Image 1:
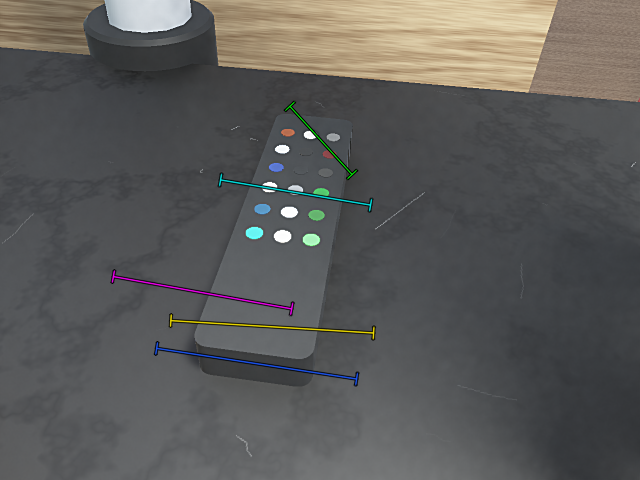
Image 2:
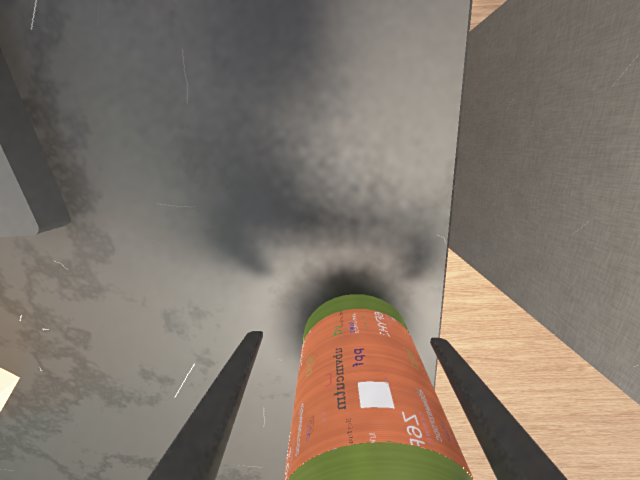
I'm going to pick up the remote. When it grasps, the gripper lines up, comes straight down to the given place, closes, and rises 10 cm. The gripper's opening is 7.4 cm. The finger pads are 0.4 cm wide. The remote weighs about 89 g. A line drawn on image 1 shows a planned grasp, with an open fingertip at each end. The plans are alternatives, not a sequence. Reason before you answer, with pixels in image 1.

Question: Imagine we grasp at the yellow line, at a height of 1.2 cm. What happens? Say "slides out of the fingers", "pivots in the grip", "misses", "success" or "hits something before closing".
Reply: Open fingertips: (170, 320) and (373, 332)
Way in: clear.
The fingers overlap it by 0.5 cm from their tips.
Width at the pads: 4.1 cm
Once gripped, the pads press on it head-on.
Weight: about 89 g
Center of mass: (290, 221), 6.4 cm horizontally from the middle of where it's gripped
The pads can hold that.
Answer: success

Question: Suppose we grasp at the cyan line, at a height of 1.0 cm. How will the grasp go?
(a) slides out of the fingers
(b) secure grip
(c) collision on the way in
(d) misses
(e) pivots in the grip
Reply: Open fingertips: (220, 179) and (370, 205)
Way in: clear.
The fingers overlap it by 0.7 cm from their tips.
Width at the pads: 4.1 cm
Once gripped, the pads press on it about 5° from head-on.
Weight: about 89 g
Center of mass: (290, 221), 2.0 cm horizontally from the middle of where it's gripped
The pads can hold that.
Answer: b

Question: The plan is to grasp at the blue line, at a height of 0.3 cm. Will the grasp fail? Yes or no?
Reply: Open fingertips: (156, 348) and (356, 379)
Way in: clear.
The fingers overlap it by 1.4 cm from their tips.
Width at the pads: 4.1 cm
Once gripped, the pads press on it head-on.
Weight: about 89 g
Center of mass: (290, 221), 7.4 cm horizontally from the middle of where it's gripped
The pads can hold that.
Answer: No
